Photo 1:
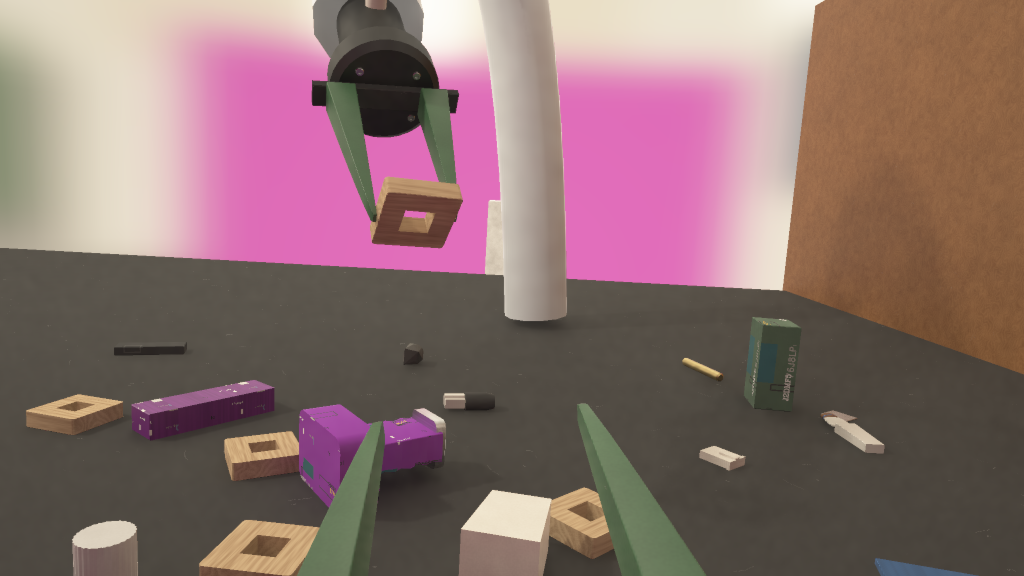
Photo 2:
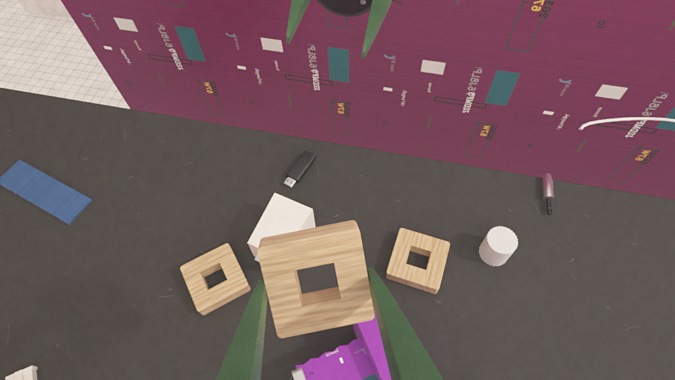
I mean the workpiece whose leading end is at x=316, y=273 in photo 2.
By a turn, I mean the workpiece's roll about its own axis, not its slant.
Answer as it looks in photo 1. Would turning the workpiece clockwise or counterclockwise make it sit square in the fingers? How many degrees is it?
Counterclockwise, 7°
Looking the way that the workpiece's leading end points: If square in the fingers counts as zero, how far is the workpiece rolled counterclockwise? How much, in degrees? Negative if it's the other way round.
7
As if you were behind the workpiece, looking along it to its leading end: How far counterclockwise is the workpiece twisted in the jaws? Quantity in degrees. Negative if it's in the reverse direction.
7
